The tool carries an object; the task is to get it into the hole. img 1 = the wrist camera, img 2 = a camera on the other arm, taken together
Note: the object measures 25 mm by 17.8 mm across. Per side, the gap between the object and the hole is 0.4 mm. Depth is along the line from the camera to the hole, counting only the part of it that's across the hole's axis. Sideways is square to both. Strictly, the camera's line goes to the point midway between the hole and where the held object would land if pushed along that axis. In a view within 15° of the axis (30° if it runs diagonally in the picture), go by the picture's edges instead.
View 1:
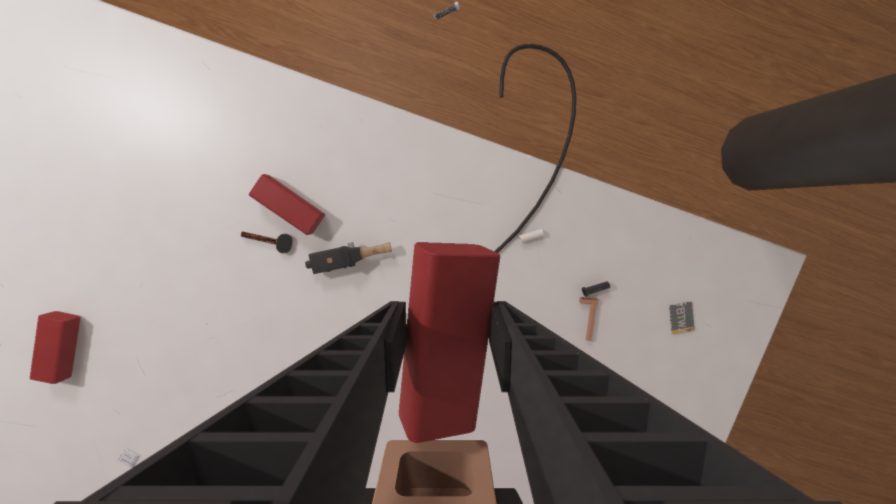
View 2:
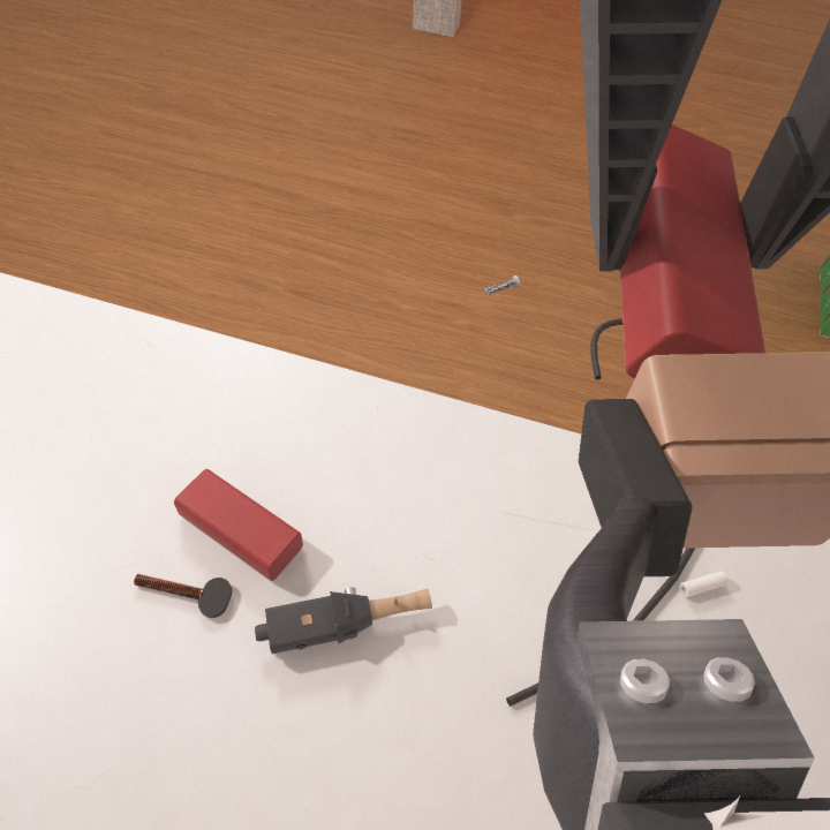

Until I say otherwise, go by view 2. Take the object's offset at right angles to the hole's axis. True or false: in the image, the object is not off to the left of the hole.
False
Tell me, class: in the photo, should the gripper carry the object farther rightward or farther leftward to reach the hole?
It should carry it farther rightward.
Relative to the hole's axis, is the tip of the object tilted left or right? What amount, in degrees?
Left, 5.7 degrees
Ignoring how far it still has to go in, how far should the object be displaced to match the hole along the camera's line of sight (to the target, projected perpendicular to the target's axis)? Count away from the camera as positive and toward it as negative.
-8.4 mm
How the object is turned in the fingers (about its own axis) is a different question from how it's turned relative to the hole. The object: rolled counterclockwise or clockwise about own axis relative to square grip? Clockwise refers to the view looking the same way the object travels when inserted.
Counterclockwise
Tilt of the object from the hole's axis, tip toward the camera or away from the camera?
Toward
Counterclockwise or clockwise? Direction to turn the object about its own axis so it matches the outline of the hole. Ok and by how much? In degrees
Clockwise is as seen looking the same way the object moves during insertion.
Clockwise, 22.1 degrees
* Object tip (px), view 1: (436, 421)
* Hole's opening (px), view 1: (435, 472)
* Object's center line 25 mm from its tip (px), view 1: (444, 356)
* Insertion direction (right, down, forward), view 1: [0.00, 0.98, 0.21]
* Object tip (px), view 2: (695, 370)
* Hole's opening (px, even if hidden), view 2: (724, 399)
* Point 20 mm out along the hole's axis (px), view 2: (702, 314)
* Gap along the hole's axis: 12.5 mm
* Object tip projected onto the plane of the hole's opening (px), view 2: (708, 423)
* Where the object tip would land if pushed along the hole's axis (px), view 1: (436, 451)
